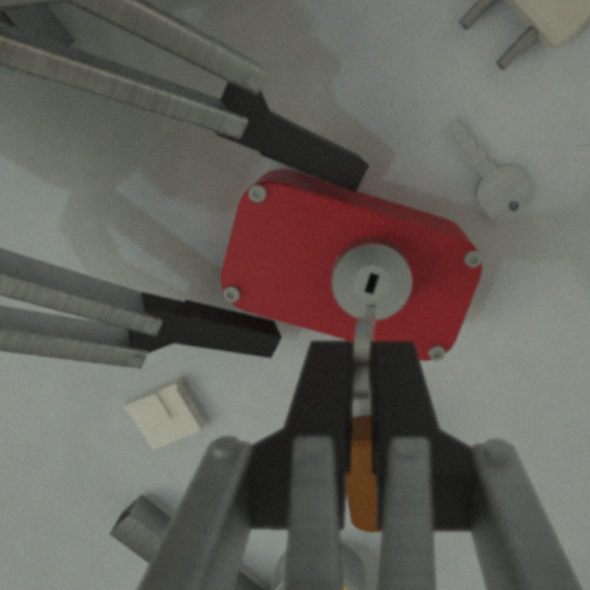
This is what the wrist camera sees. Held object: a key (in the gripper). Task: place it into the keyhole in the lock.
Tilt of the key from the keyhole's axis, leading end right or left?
right
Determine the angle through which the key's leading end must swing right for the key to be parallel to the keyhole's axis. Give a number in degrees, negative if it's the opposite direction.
-5
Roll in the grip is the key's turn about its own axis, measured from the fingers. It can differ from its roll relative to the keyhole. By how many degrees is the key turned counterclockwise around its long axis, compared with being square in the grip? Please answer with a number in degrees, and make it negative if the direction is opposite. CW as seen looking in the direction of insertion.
0
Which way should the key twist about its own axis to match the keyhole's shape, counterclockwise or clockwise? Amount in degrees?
clockwise, 17 deg
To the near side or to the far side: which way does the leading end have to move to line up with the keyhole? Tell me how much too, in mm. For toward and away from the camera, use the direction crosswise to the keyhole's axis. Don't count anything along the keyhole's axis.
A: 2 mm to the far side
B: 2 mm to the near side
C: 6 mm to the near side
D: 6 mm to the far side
B
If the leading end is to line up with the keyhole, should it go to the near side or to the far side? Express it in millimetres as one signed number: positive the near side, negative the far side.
2
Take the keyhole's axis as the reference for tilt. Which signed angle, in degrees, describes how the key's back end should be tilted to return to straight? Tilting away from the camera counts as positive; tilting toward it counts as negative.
-3°
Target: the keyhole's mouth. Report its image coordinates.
(371, 283)
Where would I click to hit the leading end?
(371, 307)
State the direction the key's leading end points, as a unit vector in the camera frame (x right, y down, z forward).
[0.08, -0.37, 0.93]
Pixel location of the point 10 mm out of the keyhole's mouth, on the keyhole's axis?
(372, 293)
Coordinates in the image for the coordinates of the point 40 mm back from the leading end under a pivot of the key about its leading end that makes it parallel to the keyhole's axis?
(375, 362)
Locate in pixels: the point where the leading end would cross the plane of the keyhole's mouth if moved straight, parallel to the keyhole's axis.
(370, 289)
